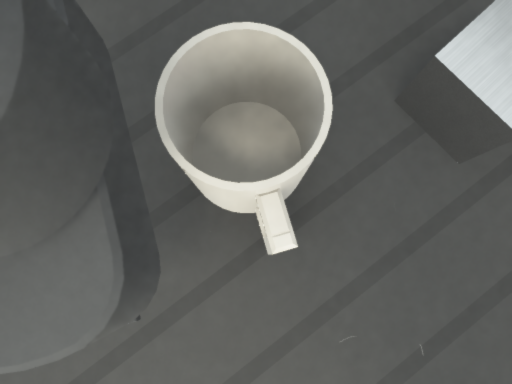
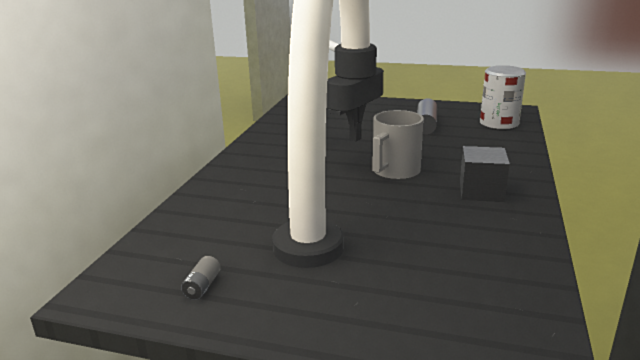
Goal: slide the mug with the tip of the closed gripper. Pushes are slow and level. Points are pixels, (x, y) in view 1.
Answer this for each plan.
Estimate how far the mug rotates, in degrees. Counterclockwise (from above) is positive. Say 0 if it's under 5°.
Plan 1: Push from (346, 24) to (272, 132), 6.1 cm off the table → -21
